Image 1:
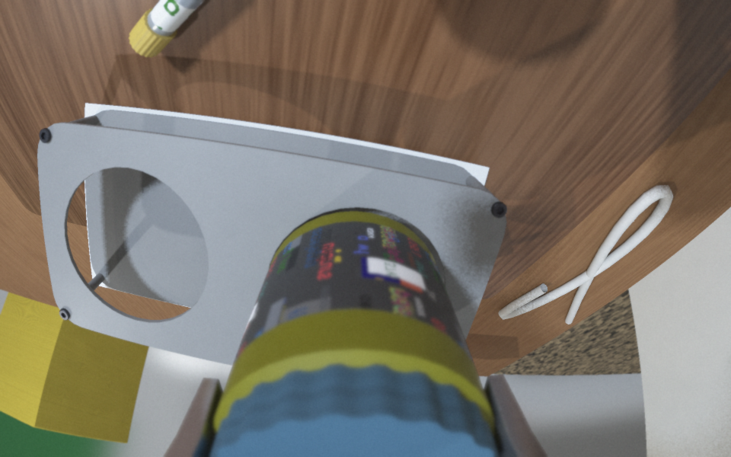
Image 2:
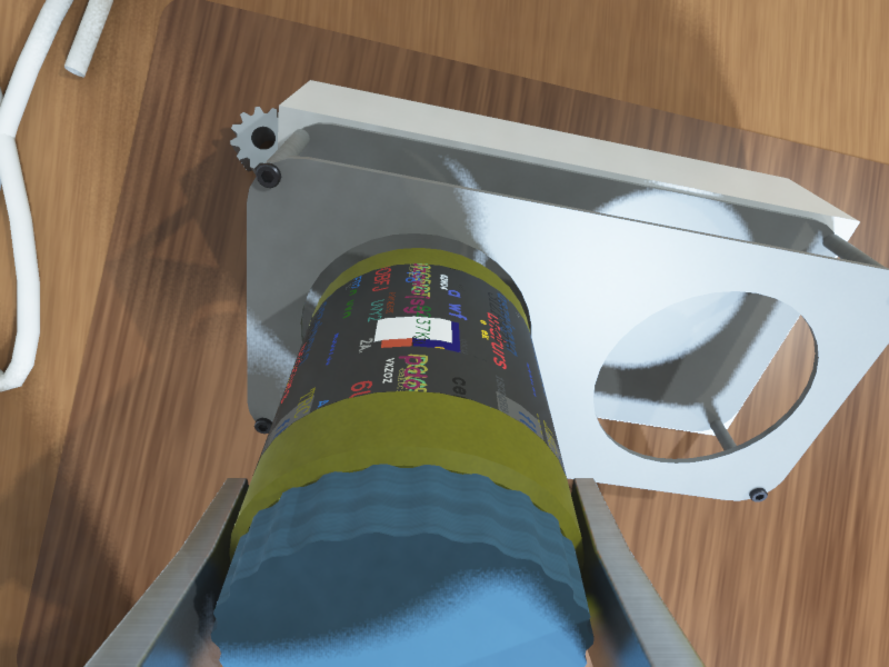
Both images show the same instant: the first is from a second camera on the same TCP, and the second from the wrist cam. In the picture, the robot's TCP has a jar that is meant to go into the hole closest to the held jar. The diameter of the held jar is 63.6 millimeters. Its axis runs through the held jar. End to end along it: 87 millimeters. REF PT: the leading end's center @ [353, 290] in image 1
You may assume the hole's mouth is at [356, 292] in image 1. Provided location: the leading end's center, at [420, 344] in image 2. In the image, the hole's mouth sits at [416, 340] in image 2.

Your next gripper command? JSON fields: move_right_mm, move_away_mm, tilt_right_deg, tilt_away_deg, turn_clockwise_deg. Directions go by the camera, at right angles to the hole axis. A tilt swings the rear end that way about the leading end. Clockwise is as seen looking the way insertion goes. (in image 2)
{"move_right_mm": -1.2, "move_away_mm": -1.1, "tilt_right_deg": 0, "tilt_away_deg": 0, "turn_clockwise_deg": 0}
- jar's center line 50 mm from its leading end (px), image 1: [353, 385]
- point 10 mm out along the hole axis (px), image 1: [356, 307]
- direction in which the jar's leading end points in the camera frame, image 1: [-0.02, -0.38, 0.93]
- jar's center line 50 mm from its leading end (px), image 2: [413, 474]
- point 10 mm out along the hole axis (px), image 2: [415, 360]
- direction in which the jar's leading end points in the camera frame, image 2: [-0.01, -0.55, 0.84]
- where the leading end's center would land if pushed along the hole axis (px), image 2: [420, 344]
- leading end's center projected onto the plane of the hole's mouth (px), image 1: [353, 290]
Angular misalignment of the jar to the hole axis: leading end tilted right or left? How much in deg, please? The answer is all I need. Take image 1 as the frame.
right, 0.4 degrees
